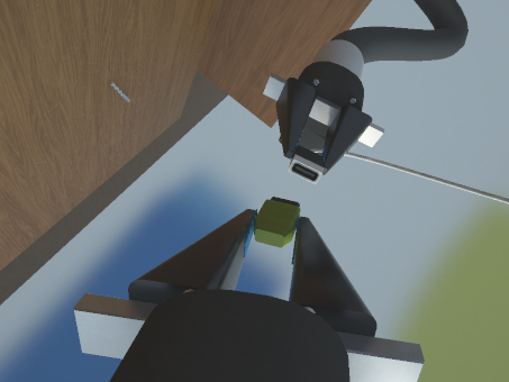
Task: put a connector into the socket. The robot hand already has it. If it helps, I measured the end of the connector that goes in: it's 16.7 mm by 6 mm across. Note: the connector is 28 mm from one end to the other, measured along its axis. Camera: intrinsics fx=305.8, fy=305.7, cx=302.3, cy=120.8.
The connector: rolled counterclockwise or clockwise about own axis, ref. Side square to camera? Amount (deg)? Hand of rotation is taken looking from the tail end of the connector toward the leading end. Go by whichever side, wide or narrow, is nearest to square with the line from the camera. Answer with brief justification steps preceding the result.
Across its leading end, its midline runs from (271, 200) to (299, 206)
Square to the camera, that would run from (272, 197) to (298, 210)
So it's rolled about 15° counterclockwise
Final answer: Counterclockwise, 15 degrees
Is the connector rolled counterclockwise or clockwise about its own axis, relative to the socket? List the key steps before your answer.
Across its leading end, its midline runs from (271, 200) to (299, 206)
Matched to the socket, that would run from (272, 196) to (298, 210)
So it's rolled about 19° counterclockwise
Final answer: Counterclockwise
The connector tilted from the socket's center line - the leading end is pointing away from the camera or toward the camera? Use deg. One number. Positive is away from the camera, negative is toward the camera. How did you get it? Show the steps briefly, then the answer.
If it were straight, the connector would be seen about 36° from end-on
It's seen about 39° from end-on
Its tail end leans 39 - 36 = 3° away from the camera, so its leading end points toward the camera
Final answer: -3
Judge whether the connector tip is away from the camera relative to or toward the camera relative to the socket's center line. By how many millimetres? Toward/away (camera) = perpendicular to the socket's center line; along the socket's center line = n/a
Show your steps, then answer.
Leading end at (285, 203), socket at (305, 172)
Gap along the axis ≈ 28.2 mm
Pushed straight in, it lands at (292, 177)
Its miss has a component of 8.6 px away from the camera
Scale that way ≈ 1.36 px/mm
Offset = 8.6 / 1.36 = 6.3 mm
Final answer: Away, 6.3 mm
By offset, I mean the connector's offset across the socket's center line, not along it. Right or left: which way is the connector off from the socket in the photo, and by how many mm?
Left, 7.0 mm
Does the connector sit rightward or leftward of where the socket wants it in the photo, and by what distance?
Leftward, 7.0 mm
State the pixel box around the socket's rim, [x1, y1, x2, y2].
[290, 162, 319, 181]
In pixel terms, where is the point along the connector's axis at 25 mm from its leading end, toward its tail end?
(271, 233)
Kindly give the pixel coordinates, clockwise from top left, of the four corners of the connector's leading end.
(271, 195), (300, 202), (299, 211), (270, 204)
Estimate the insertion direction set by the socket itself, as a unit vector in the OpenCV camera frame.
[0.11, -0.33, 0.94]
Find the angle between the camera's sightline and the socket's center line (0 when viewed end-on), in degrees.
30 degrees
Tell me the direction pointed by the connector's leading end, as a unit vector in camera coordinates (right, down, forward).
[0.22, -0.34, 0.91]
